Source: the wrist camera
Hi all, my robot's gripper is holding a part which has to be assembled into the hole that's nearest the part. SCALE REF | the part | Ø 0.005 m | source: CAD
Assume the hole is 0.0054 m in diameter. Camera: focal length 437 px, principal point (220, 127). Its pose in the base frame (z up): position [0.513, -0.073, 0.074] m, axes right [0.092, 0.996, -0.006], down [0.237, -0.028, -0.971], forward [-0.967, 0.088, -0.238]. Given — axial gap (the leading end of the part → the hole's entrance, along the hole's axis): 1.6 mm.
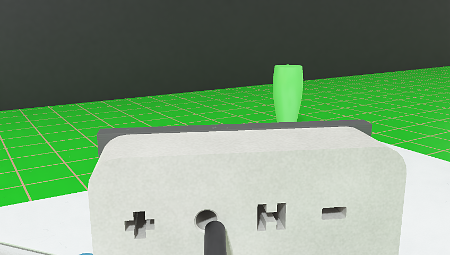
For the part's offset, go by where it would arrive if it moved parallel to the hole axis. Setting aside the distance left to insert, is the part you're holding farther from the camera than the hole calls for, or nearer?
Farther
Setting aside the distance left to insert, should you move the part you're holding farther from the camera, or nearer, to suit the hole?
Nearer
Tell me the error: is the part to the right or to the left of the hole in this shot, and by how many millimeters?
To the right, 2 millimeters
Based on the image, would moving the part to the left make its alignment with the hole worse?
No
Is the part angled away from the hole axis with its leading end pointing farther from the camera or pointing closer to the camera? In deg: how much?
closer, 2°
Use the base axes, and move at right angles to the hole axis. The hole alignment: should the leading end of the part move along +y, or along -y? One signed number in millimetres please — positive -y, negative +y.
2
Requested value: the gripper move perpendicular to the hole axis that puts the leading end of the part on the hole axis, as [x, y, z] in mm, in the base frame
[0.1, -1.8, 1.4]
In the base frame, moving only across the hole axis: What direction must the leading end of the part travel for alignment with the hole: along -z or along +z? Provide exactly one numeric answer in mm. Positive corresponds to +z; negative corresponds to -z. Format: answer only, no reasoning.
1
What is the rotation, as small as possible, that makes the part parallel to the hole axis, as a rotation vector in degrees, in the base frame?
[0, -3, 6]
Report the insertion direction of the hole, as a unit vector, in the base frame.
[-1.00, -0.03, 0.00]
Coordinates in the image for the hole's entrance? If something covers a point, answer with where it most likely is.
(206, 221)
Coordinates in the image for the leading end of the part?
(214, 228)
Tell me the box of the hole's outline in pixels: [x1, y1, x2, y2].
[195, 211, 217, 231]
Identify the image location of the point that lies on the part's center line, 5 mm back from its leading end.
(215, 239)
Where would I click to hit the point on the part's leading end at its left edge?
(206, 230)
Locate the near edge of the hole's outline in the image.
(204, 211)
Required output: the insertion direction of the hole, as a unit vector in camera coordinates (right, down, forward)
[-0.12, -0.24, 0.96]
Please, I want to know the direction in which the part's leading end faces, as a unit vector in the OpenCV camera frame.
[-0.02, -0.29, 0.96]
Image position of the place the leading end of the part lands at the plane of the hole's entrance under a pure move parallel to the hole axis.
(214, 225)
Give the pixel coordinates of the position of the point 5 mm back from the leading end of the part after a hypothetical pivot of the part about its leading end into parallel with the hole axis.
(217, 238)
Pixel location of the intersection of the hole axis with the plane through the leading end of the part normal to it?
(207, 224)
